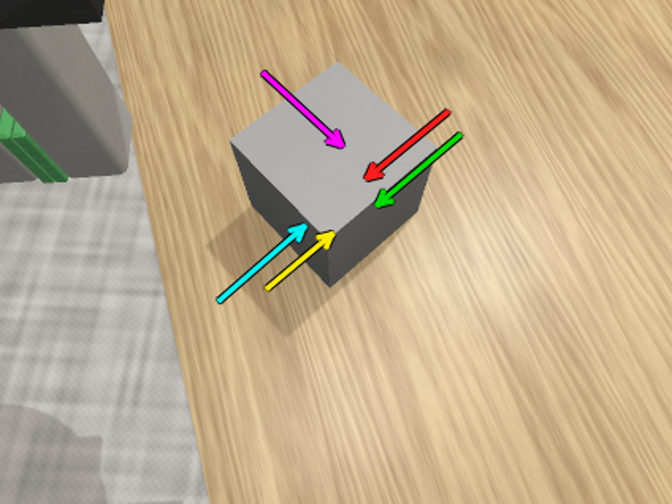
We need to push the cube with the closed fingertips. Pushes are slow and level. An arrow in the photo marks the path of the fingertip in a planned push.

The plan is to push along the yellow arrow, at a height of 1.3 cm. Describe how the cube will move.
It slides, and turns counterclockwise by about 35° (seen from above).
